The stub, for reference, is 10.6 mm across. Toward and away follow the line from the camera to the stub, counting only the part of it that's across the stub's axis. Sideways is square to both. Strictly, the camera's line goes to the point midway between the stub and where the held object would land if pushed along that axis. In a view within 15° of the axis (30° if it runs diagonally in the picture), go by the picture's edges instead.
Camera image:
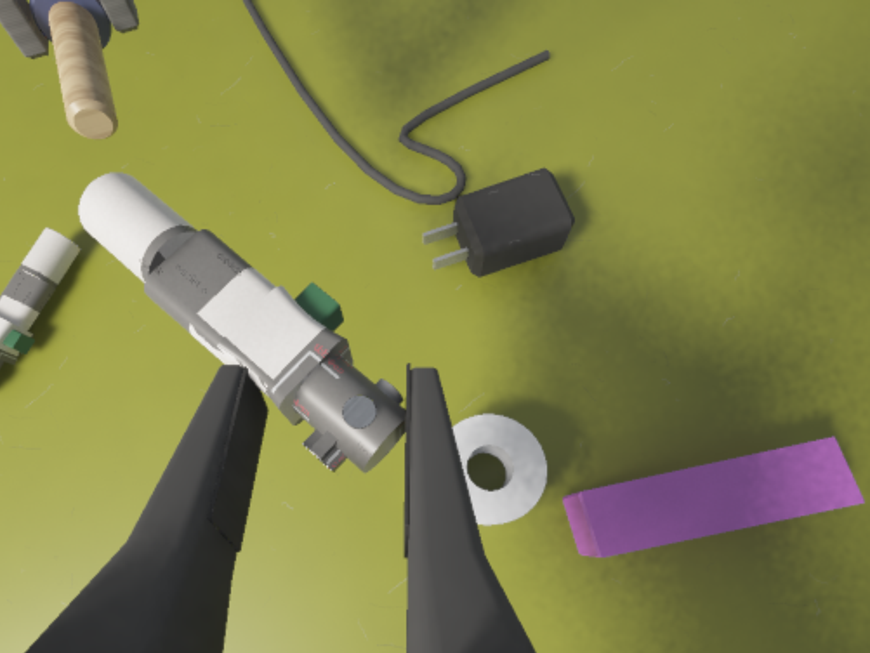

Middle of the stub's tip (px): [93, 124]
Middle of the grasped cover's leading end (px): [113, 206]
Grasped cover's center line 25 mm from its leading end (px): [190, 273]
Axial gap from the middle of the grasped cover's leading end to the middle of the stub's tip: 26 mm
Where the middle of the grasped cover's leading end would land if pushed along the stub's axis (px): [95, 116]

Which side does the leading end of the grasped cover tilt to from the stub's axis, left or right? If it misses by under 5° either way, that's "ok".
Left

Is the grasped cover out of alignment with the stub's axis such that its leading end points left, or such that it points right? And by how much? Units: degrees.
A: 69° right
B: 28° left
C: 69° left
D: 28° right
B

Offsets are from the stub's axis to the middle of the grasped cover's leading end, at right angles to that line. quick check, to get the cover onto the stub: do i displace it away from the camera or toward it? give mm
away from the camera, 2 mm

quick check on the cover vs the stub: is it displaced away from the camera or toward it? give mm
toward the camera, 2 mm

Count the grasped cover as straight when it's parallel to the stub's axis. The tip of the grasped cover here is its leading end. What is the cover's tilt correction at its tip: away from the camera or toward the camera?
The tip needs 13° toward the camera.
